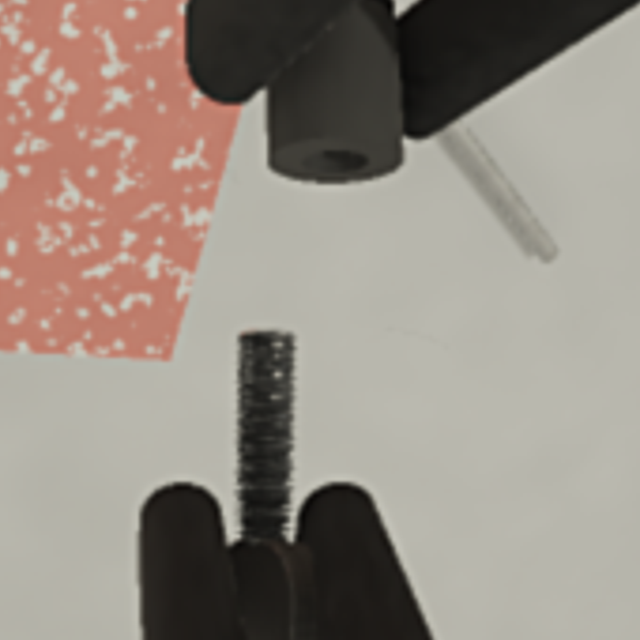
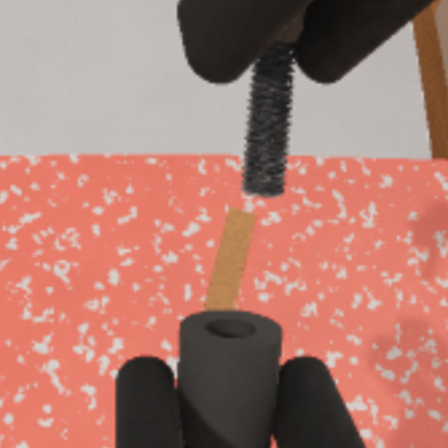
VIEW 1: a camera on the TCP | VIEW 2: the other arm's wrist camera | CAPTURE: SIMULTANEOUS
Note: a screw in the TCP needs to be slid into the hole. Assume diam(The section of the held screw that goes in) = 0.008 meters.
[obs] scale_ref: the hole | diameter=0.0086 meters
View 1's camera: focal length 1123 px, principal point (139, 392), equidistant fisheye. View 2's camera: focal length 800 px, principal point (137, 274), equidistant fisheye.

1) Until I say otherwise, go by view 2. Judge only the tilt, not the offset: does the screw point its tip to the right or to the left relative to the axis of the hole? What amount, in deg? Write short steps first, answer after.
Tip at (262, 192)
20 mm back along its center line: (272, 76)
If it were straight, that would be at (268, 76)
The difference has a component of 4.3 px to the right
At about 6.0 px/mm, that's 4.3 / 6.0 = 0.7 mm
Its tail end leans asin(0.7 / 20) = 2° that way, so its tip points to the left
Final answer: Left, 2 degrees
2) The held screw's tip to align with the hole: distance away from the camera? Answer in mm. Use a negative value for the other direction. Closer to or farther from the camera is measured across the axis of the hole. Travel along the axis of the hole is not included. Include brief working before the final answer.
View 2: tip at (262, 192), hole at (231, 328)
View 1: tip at (267, 335), hole at (335, 162)
Let g be the gap along the axis, d the offset away from view 2's camera, and s the offset to the right in view 2
s ≈ 3.8 mm
In view 2 it looks 23.5 mm out along the axis: 0.92 g + 0.38 d - 0.01 s = 23.5
In view 1 it looks -9.4 mm across the axis (right is positive): -0.64 d - 0.76 s = -9.4
Solving: g = 21.4 mm, d = 10.2 mm
Final answer: -10.2
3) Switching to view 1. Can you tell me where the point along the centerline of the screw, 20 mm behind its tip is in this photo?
(264, 491)
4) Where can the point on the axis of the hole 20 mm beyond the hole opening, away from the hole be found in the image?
(339, 316)
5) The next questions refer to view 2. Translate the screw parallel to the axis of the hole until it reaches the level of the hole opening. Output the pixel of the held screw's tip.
(254, 308)
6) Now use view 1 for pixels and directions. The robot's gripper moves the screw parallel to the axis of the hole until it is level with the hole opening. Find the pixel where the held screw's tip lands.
(265, 177)
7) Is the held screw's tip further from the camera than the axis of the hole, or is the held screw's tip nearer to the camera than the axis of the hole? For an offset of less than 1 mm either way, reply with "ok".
Further
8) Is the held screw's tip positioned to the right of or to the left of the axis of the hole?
Left
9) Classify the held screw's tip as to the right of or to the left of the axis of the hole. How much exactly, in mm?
Left, 9.2 mm
